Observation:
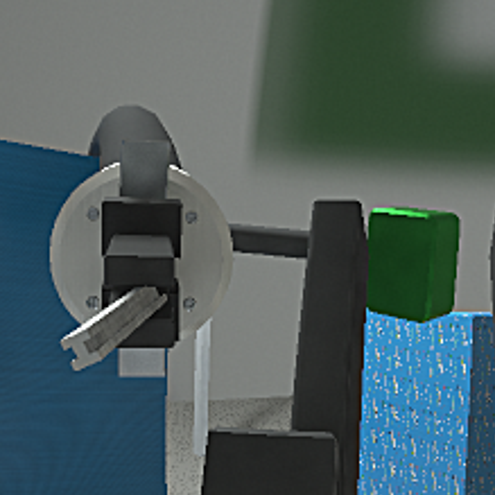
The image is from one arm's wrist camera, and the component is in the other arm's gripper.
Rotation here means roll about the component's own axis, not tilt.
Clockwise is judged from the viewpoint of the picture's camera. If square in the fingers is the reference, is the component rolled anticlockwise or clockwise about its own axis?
Anticlockwise
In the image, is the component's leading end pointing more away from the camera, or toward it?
Toward
